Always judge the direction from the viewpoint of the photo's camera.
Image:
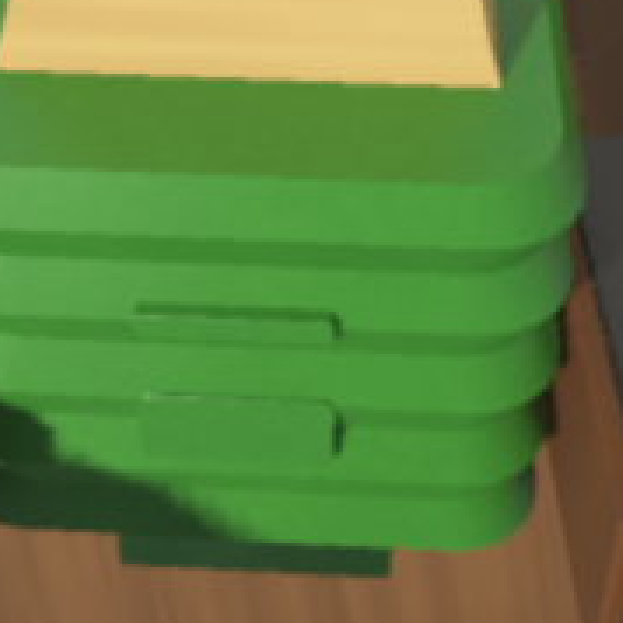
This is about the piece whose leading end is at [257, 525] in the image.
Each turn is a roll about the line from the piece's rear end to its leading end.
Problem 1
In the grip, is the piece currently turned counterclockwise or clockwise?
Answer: clockwise
